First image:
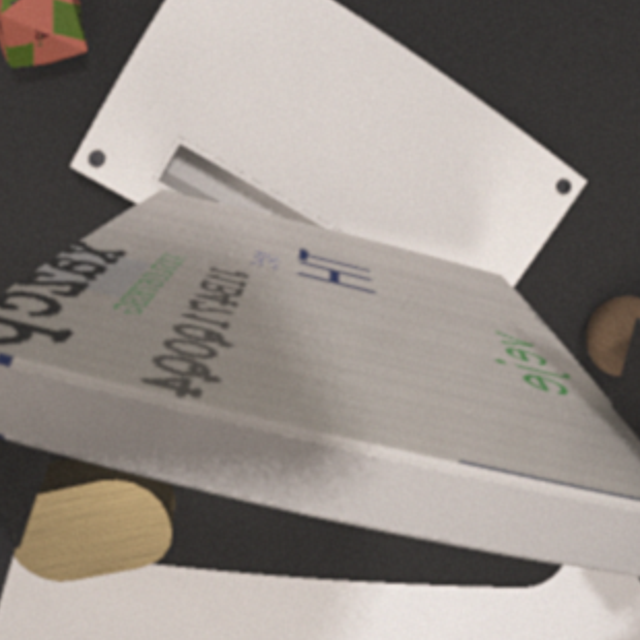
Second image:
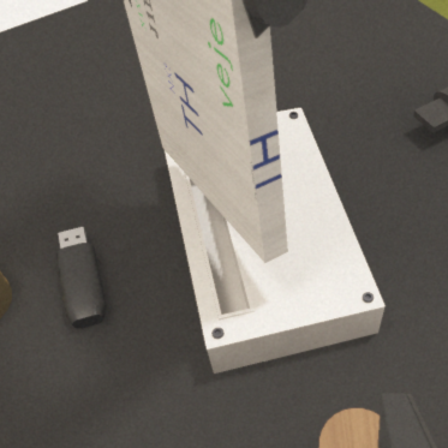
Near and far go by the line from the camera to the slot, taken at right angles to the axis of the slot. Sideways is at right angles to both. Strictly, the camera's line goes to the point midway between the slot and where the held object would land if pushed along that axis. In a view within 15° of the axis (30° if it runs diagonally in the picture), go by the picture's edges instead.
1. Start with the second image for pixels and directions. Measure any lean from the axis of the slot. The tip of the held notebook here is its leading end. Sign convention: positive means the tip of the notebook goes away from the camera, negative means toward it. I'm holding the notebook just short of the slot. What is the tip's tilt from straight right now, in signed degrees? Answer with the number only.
-8
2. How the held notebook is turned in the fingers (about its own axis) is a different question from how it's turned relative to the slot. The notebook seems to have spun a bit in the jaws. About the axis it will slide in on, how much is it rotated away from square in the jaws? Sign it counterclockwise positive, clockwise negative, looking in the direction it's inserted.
-14°
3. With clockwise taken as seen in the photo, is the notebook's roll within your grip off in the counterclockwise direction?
No
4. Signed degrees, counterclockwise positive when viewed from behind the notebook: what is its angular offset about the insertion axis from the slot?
+18
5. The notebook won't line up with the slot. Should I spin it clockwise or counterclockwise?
Spin it 18° clockwise.
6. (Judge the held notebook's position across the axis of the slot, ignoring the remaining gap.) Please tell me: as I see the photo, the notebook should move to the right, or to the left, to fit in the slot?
To the left
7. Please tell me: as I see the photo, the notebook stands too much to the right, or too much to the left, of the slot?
Too much to the right
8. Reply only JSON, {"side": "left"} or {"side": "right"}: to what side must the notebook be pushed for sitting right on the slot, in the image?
{"side": "left"}
